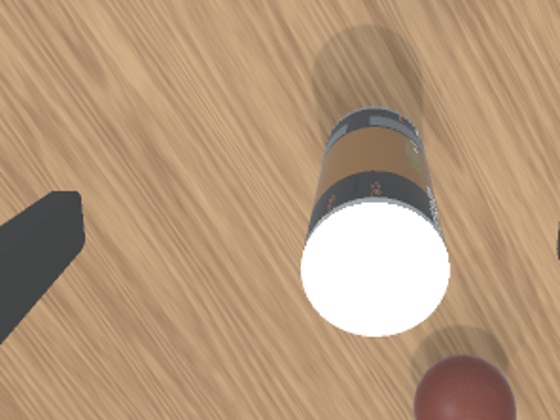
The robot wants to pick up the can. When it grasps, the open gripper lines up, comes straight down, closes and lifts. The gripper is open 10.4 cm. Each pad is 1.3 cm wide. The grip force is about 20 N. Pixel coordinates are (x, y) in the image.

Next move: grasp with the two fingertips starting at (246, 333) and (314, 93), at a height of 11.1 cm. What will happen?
The fingers miss it, and close on air.
